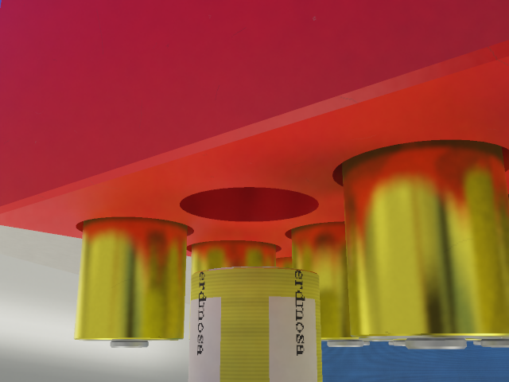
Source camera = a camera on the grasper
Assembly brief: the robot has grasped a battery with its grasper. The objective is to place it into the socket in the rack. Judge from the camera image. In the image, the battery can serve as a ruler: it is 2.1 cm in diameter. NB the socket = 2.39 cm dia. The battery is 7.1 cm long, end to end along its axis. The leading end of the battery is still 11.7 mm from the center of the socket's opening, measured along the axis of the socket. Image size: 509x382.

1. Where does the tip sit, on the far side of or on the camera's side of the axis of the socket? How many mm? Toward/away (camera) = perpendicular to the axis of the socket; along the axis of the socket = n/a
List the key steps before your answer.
Tip at (255, 274), socket at (249, 206)
Gap along the axis ≈ 11.7 mm
Pushed straight in, it lands at (255, 205)
Its miss has a component of 0.7 px towards the camera
Scale that way ≈ 1.44 px/mm
Offset = 0.7 / 1.44 = 0.5 mm
Final answer: camera's side, 0.5 mm
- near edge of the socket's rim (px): (248, 187)
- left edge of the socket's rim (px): (180, 206)
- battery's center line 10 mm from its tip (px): (255, 336)
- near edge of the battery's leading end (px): (255, 265)
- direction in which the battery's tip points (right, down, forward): [0.00, -0.96, 0.27]
